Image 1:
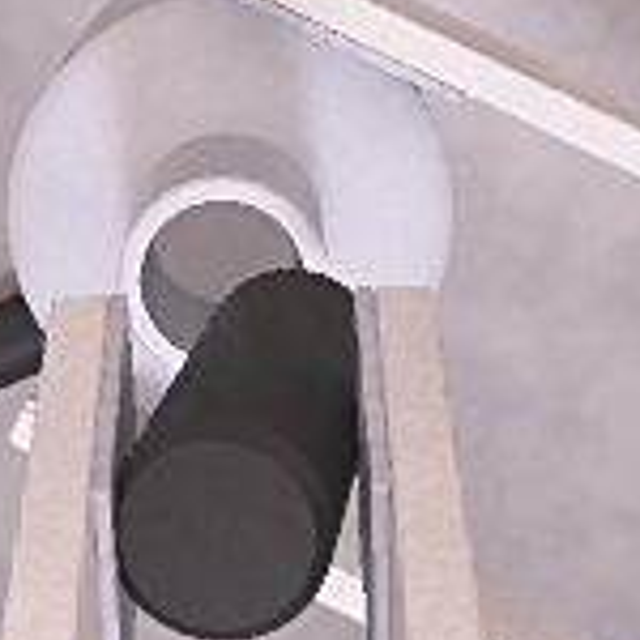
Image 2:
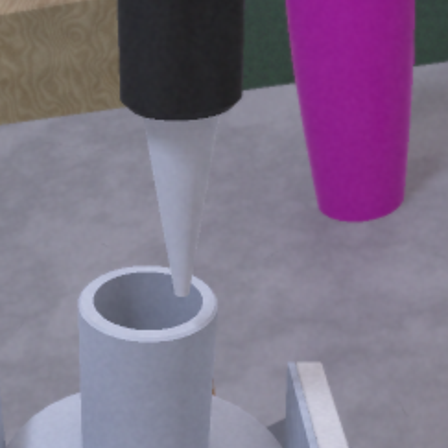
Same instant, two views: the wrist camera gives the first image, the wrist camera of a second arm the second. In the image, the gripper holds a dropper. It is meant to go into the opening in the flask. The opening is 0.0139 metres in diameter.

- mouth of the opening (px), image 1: (222, 281)
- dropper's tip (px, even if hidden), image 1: (321, 289)
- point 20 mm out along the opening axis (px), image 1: (217, 338)
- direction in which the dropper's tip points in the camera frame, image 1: [0.20, -0.22, 0.96]
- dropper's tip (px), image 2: (181, 293)
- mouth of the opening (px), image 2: (147, 299)
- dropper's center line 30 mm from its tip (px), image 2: (180, 32)
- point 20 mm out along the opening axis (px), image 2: (150, 152)
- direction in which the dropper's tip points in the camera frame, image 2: [0.06, 0.86, 0.50]
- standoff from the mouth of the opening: 5.4 mm
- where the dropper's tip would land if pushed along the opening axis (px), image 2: (180, 331)
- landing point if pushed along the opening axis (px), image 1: (320, 275)

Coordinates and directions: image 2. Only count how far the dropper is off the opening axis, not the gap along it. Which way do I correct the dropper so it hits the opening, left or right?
left

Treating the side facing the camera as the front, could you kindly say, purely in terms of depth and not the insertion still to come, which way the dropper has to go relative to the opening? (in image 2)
Toward the back

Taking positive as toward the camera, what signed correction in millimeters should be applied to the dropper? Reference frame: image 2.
-7.0 mm

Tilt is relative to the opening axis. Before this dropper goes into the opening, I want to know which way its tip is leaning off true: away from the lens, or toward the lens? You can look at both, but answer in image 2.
Toward the lens

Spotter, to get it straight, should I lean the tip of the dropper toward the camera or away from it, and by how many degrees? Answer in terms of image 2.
Away from the camera, 6°
